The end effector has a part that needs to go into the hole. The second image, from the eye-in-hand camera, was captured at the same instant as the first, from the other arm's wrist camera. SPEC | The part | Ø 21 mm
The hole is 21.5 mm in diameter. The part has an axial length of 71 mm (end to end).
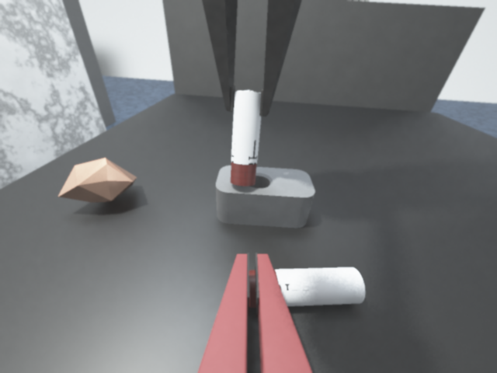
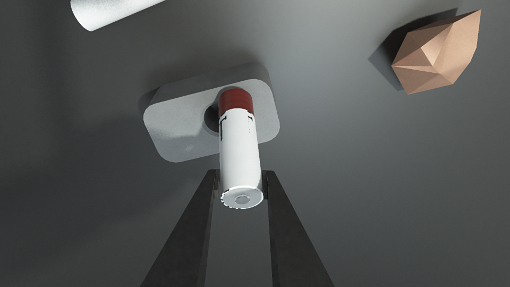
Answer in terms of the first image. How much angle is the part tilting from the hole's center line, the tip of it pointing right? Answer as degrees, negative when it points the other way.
-0.8

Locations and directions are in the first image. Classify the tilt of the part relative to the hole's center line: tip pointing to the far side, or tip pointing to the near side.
near side

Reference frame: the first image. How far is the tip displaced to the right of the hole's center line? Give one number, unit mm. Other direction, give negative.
-13.6

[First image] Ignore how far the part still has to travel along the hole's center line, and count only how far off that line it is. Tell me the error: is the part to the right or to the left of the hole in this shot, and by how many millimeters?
To the left, 13.6 millimeters

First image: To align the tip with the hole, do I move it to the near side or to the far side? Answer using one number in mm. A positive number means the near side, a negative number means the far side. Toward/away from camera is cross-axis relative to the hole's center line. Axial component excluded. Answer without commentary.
-11.4
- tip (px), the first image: [242, 183]
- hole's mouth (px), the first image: [258, 180]
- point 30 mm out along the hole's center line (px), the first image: [261, 149]
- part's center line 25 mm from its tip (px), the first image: [244, 153]
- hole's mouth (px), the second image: [220, 119]
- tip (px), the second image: [235, 101]
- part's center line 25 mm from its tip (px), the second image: [237, 130]
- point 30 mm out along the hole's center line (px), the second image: [216, 143]
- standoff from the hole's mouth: 3.4 mm
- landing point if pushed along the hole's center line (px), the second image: [235, 98]
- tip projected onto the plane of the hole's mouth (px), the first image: [242, 186]

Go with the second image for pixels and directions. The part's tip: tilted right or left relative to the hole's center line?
left
